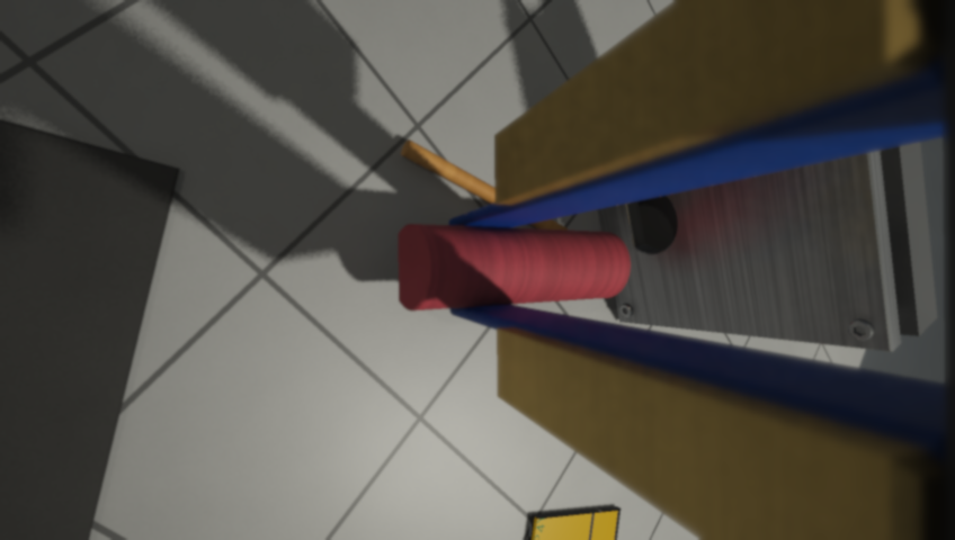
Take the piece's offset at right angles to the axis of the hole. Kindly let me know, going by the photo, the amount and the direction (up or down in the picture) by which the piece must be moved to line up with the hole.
Up, 8.8 mm
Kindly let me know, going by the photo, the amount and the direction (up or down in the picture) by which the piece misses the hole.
Down, 8.8 mm
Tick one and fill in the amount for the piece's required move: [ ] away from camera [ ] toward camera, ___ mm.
Toward camera, 7.5 mm
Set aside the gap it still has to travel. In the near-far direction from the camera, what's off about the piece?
It's too far from the camera.
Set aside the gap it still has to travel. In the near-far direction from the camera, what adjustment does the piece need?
Move it nearer the camera.
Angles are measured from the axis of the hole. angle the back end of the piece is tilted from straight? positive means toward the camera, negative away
+4°
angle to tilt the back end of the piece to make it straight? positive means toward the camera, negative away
-4°
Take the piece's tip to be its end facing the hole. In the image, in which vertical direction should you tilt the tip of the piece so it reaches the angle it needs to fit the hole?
Up
